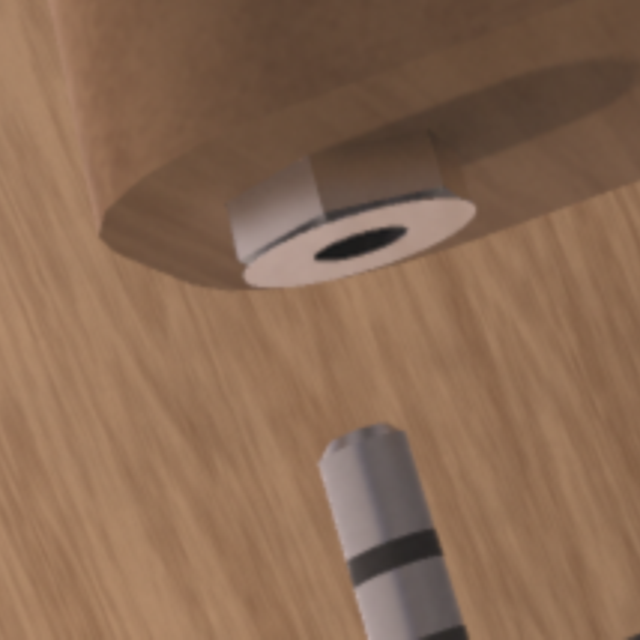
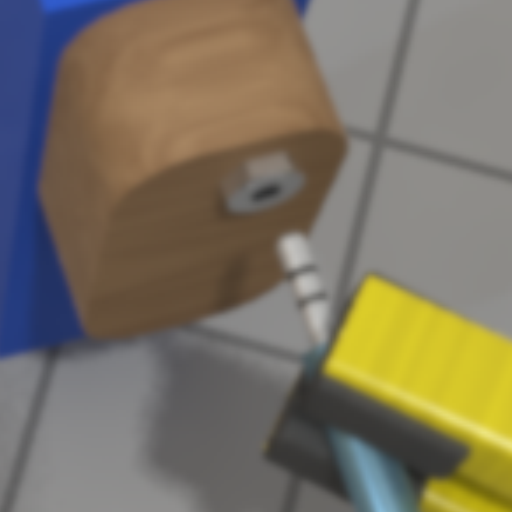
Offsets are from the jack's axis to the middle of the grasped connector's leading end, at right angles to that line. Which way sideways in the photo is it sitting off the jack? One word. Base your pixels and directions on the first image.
left
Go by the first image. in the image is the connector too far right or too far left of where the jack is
too far left
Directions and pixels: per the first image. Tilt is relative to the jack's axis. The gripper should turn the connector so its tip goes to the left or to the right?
So the tip goes to the right.
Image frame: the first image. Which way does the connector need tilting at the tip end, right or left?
Right
